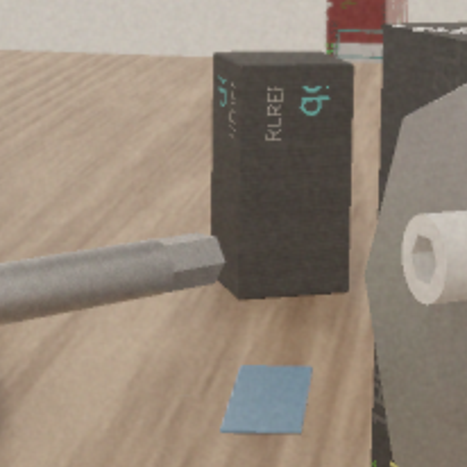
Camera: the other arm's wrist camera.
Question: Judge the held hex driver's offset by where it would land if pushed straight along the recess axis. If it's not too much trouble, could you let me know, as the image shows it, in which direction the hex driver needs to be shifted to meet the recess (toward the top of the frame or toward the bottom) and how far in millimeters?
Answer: Toward the bottom of the frame, 3.4 mm
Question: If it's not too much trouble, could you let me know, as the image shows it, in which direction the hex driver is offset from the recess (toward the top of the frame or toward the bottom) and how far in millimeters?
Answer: Toward the top of the frame, 3.4 mm
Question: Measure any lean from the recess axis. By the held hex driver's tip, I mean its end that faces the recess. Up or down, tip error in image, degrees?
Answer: Up 4°
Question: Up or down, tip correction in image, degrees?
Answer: Down 4°
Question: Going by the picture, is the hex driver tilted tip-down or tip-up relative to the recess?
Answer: tip-up
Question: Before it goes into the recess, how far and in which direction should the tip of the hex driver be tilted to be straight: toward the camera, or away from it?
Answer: 21° toward the camera
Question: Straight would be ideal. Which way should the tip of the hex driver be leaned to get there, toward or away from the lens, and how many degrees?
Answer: Toward the lens, 21°
